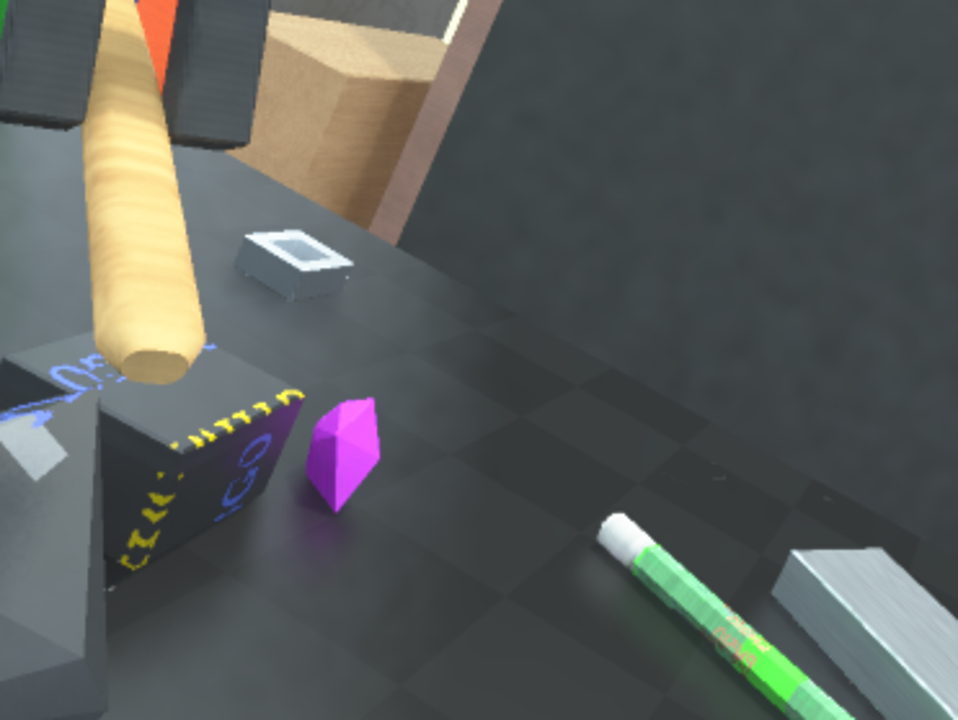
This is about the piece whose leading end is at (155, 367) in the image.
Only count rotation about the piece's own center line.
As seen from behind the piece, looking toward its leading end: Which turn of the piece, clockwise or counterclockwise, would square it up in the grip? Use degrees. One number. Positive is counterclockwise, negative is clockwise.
-8
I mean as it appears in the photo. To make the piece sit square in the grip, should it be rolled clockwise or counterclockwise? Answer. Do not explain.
counterclockwise
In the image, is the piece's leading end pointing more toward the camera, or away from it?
toward
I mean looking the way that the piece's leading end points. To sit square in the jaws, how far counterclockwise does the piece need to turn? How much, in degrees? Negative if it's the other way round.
-8
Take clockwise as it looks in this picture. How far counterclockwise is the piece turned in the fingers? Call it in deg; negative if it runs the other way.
-8
